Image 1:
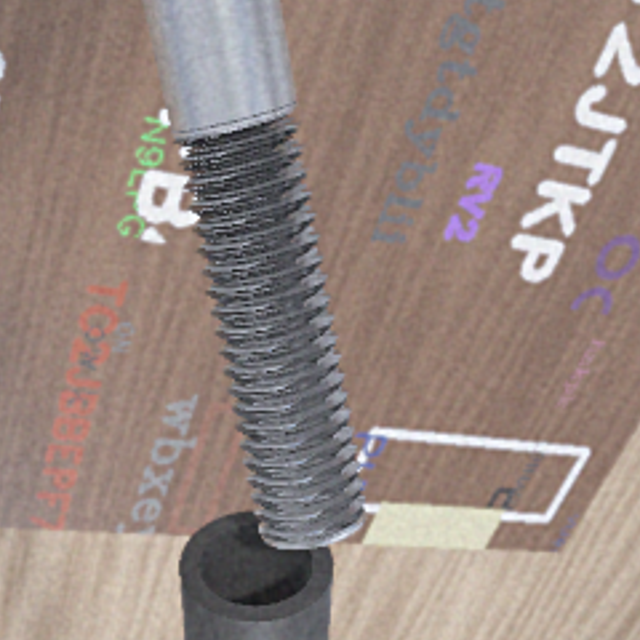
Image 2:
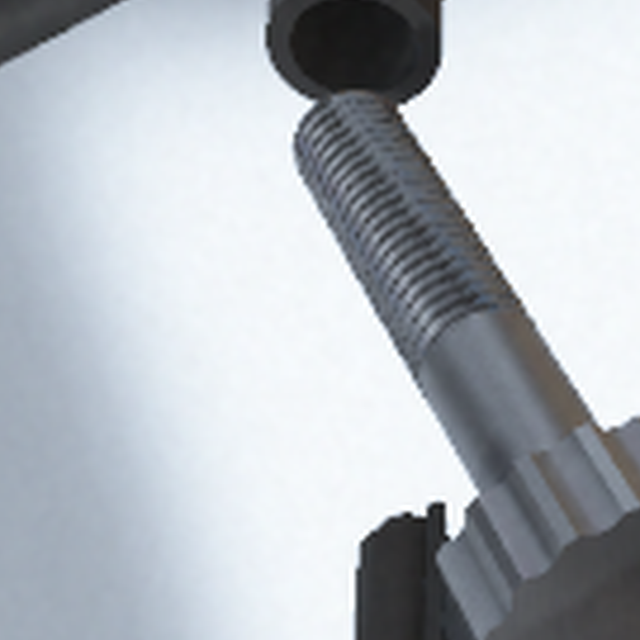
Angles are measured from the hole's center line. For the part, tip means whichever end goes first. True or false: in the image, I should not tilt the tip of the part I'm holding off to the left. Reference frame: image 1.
False
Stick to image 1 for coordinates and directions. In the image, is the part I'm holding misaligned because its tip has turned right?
Yes
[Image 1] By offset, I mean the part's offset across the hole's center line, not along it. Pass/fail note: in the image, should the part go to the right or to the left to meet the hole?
To the left
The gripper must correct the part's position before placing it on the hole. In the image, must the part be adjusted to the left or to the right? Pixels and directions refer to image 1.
To the left
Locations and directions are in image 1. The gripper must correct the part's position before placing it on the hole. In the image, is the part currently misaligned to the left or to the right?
To the right
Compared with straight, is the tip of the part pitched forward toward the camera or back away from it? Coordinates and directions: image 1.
The tip is pitched forward toward the camera.
